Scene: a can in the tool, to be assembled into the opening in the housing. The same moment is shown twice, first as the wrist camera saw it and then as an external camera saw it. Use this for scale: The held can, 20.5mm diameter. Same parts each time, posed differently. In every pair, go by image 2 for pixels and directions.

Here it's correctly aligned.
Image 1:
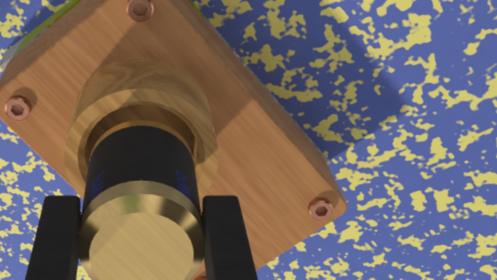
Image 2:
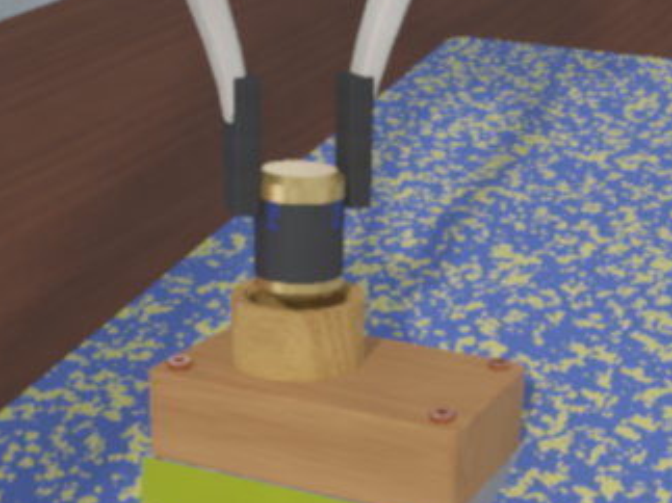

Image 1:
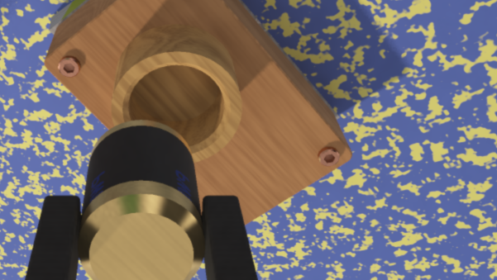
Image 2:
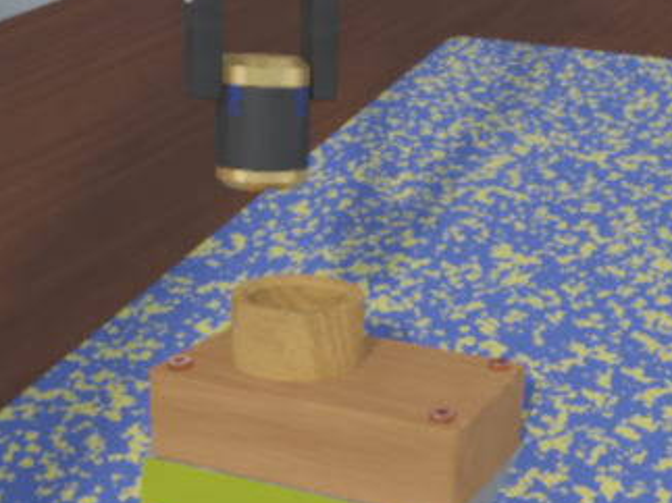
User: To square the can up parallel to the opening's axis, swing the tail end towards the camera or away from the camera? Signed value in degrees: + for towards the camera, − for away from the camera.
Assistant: 4

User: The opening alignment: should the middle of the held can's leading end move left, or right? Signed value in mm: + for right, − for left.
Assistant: 8.2
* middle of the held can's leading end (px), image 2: (262, 184)
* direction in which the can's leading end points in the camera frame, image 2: [-0.06, 0.97, 0.23]

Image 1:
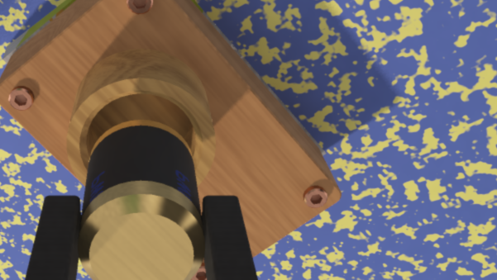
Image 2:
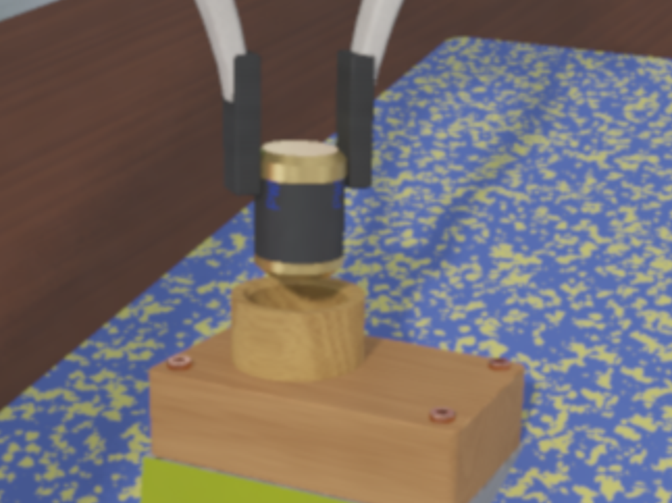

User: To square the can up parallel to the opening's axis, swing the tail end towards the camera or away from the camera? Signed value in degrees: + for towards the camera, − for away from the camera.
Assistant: 0

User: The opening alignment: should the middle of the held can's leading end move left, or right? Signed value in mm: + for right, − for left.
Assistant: 0.0
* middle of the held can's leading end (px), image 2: (299, 270)
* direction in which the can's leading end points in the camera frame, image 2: [-0.07, 0.95, 0.30]

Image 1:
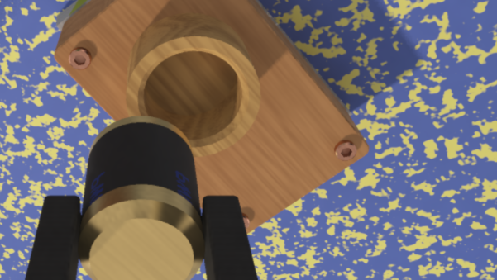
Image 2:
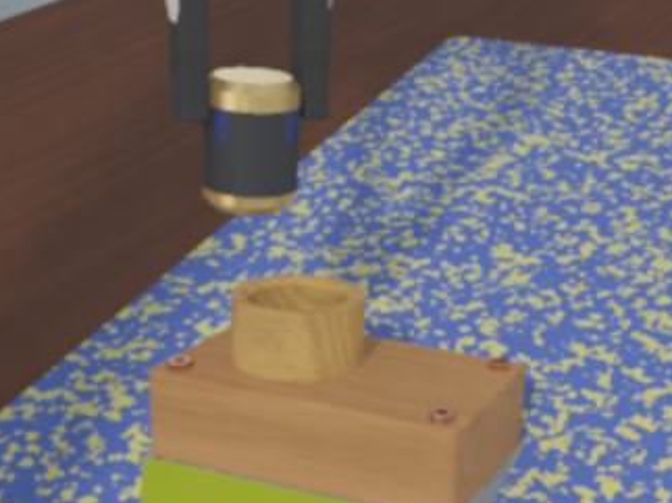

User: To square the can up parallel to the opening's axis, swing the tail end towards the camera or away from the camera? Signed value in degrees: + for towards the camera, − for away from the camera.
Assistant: -3

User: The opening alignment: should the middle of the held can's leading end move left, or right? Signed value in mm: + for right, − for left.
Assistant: 10.9
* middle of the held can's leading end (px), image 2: (250, 203)
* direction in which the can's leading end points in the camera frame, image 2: [-0.10, 0.93, 0.35]

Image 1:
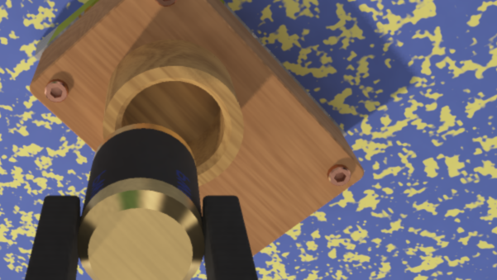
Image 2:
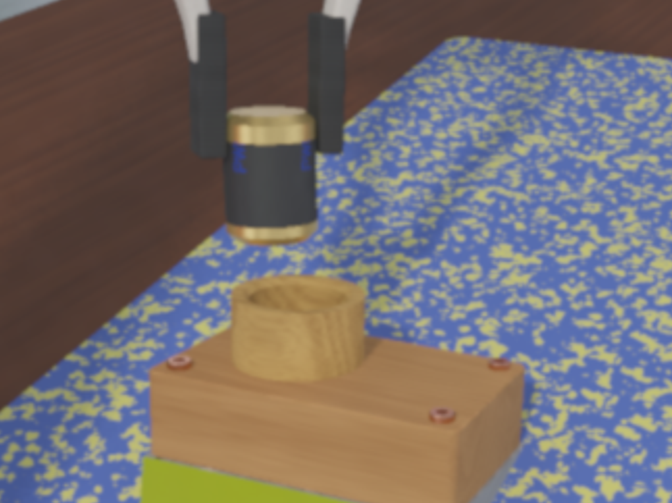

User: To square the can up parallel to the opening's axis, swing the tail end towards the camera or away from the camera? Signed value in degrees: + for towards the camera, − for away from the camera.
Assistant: 3

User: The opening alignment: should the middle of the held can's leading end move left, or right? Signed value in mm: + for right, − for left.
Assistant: 6.0
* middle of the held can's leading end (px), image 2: (272, 237)
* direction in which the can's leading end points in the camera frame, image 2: [-0.02, 0.96, 0.27]
